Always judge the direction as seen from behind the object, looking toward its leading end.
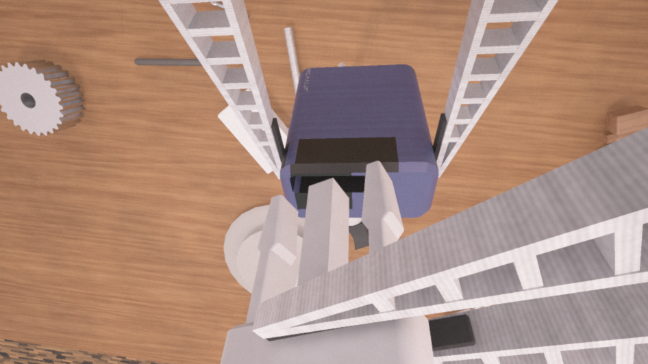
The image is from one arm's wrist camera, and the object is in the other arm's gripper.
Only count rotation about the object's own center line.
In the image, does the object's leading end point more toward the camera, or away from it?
Away
